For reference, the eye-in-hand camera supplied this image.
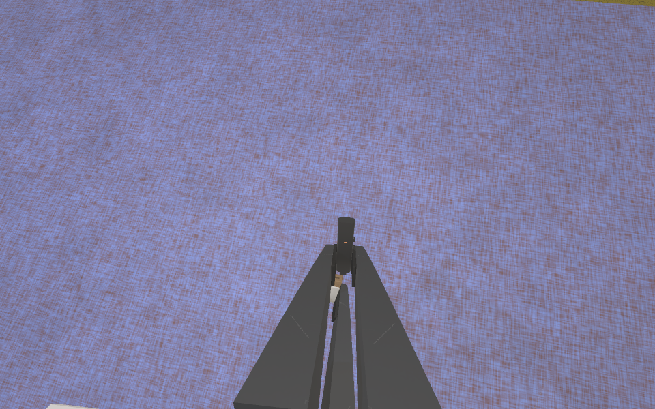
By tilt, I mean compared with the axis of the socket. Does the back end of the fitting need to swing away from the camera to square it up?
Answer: Yes
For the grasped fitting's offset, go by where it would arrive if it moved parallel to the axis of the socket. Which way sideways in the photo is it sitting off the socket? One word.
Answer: right
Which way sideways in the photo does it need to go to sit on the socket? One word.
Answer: left
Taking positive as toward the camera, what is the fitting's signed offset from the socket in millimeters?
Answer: -1.2 mm
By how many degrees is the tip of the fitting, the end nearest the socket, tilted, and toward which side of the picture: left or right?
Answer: 10° to the right
